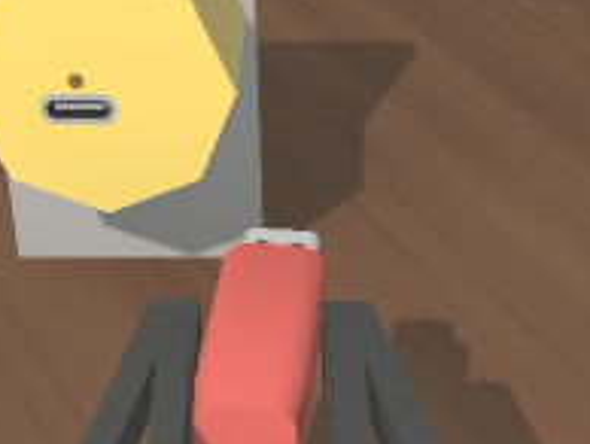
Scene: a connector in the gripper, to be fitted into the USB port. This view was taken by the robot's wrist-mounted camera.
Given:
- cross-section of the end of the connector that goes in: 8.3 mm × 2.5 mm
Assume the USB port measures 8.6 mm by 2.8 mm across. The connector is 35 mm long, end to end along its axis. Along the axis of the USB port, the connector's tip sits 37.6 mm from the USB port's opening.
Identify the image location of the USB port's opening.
(78, 109)
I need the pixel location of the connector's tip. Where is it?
(281, 238)
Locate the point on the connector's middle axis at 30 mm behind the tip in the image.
(250, 406)
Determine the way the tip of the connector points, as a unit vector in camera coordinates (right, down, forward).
[0.11, -0.59, 0.80]
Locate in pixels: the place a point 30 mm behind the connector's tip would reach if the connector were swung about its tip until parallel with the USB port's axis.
(270, 405)
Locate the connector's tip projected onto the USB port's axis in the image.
(32, 265)
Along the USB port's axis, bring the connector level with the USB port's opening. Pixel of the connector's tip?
(292, 83)
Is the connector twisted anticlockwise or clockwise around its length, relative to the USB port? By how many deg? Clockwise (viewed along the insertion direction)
Clockwise, 1.8 degrees
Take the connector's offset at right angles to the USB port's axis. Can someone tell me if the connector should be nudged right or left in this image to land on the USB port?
It should be nudged left.
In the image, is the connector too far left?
No
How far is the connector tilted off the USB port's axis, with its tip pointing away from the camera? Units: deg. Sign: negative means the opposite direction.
-1.1
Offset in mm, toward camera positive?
10 mm
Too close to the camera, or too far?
Too close.
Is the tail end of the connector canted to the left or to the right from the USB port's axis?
Left
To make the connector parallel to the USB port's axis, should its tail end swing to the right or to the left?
Right
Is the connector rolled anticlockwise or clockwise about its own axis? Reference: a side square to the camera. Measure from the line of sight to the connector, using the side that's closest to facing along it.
Anticlockwise
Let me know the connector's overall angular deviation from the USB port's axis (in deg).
3.7 degrees
